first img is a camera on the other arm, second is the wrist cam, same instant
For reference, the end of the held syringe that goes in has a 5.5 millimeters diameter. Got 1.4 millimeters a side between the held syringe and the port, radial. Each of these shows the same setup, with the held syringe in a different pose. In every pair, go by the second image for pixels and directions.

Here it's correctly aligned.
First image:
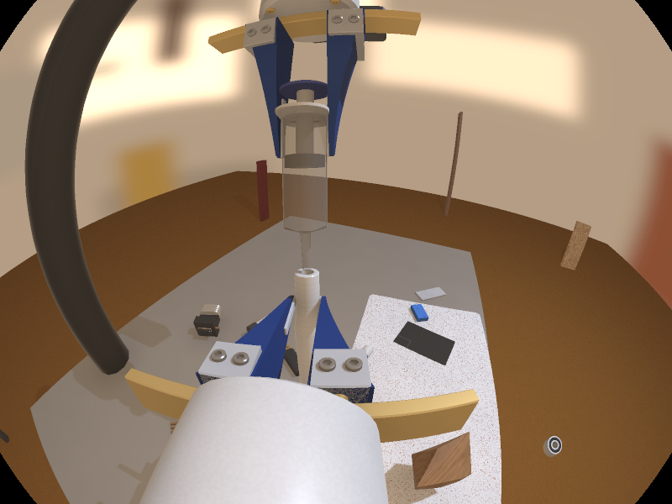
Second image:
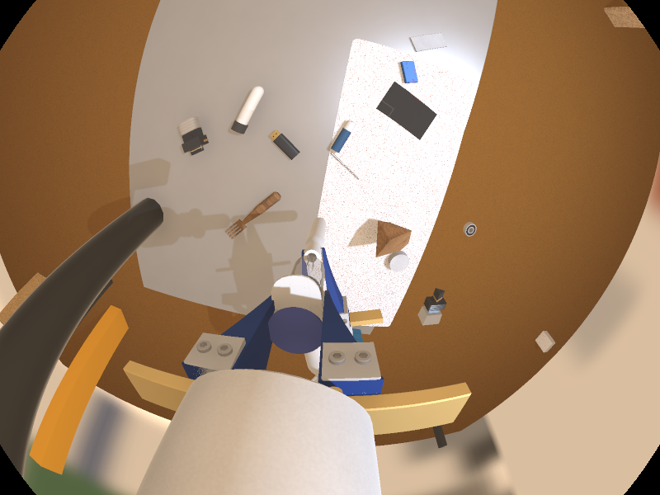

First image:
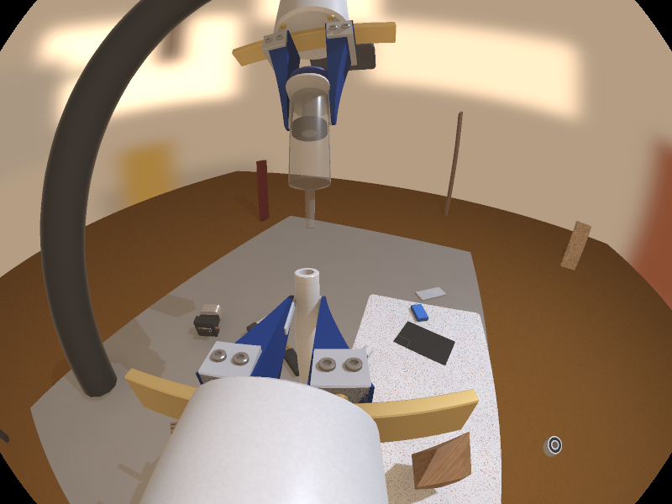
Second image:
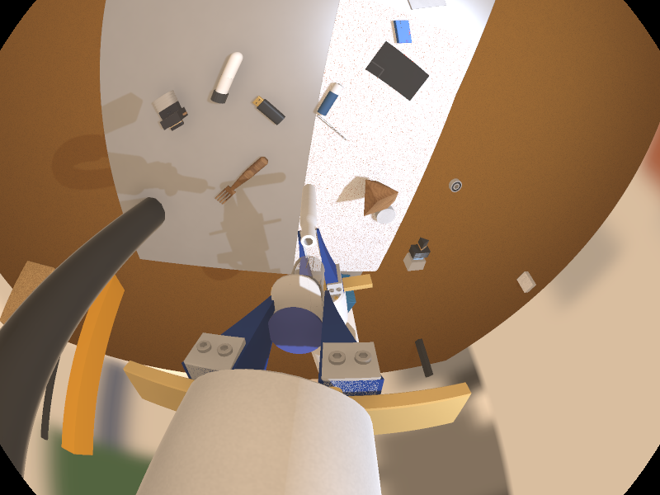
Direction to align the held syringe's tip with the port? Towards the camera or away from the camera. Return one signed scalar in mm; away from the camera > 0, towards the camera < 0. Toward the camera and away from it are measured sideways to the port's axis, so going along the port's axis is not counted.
0

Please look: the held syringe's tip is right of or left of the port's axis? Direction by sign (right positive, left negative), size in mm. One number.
3

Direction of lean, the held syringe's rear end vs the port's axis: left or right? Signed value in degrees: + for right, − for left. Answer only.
-5

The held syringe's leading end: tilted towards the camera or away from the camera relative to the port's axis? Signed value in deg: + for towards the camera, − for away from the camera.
-17

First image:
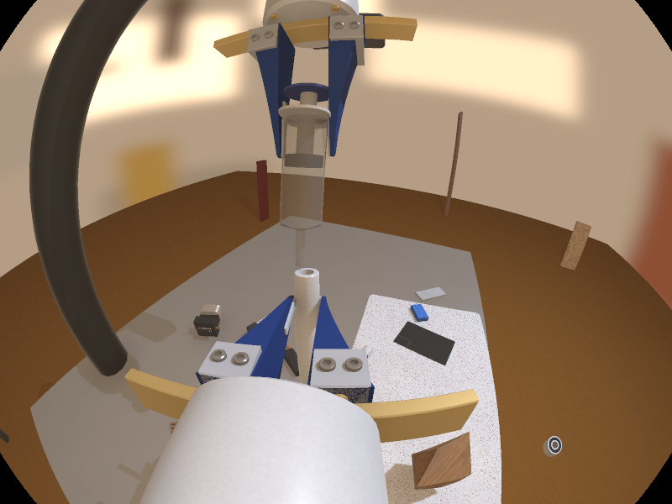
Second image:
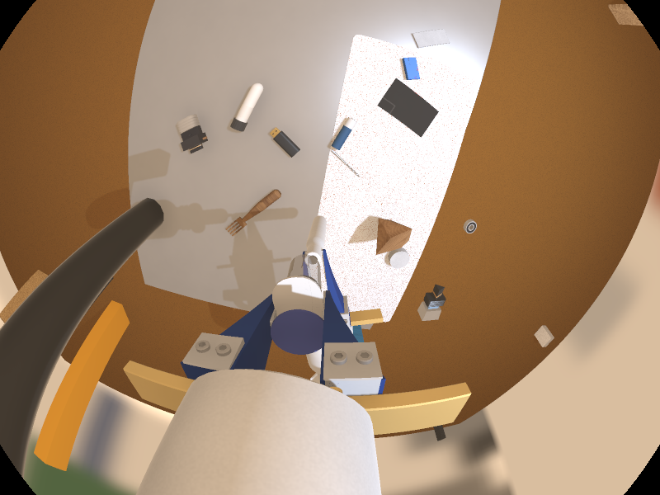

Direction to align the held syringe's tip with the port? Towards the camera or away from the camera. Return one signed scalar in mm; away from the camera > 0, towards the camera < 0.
3

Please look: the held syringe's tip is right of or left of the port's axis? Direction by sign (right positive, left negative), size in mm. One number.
-6

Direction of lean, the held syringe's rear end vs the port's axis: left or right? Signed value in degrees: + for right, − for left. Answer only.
3

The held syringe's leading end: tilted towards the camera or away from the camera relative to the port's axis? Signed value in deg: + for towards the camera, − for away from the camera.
-1
